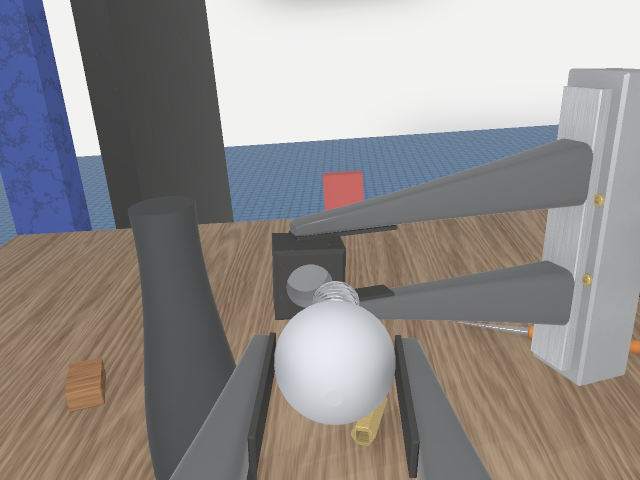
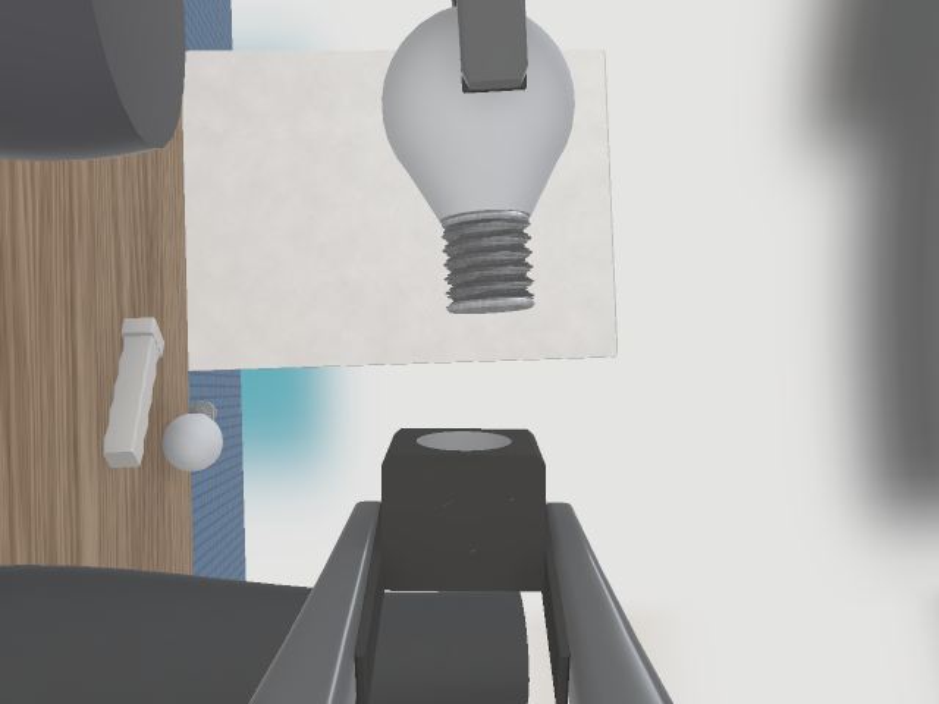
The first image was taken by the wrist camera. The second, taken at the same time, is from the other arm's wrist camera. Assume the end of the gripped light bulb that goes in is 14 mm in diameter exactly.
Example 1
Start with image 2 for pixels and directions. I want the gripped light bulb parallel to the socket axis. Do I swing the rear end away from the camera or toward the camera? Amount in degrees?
8 degrees toward

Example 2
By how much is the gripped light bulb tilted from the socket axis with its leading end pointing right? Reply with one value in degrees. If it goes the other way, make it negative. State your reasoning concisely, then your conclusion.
Leading end at (490, 309)
30 mm back along its center line: (478, 116)
If it were straight, that would be at (493, 109)
The difference has a component of 13.9 px left
At about 6.59 px/mm, that's 13.9 / 6.59 = 2.1 mm
Its rear end leans asin(2.1 / 30) = 4° that way, so its leading end points right
=> 4

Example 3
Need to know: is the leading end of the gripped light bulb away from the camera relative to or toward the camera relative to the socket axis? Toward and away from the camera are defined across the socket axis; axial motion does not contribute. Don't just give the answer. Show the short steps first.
Image 2: leading end at (490, 309), socket at (464, 440)
Image 1: leading end at (335, 301), socket at (309, 286)
Let g be the gap along the axis, d the offset away from image 2's camera, and s the offset to the right in image 2
s ≈ 4.0 mm
In image 2 it looks 19.9 mm out along the axis: 0.98 g + 0.2 d = 19.9
In image 1 it looks 6.4 mm across the axis (right is positive): -0.97 d + 0.23 s = 6.4
Solving: g = 21.5 mm, d = -5.6 mm
=> toward
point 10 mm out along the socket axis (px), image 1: (312, 298)
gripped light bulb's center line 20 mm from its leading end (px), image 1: (335, 336)
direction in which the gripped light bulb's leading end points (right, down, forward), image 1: [0.03, -0.37, 0.93]
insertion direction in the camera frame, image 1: [-0.11, -0.31, 0.95]
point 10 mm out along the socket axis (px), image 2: (464, 379)
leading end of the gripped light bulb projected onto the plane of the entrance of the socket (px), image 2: (489, 448)
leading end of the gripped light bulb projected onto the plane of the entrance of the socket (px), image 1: (327, 274)

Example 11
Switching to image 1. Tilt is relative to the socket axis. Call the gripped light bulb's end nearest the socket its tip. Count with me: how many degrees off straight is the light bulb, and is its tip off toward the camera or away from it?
2 degrees, toward the camera.

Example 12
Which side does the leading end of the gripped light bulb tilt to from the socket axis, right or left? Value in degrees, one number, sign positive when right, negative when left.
9

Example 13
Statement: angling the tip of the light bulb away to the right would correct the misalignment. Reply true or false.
false
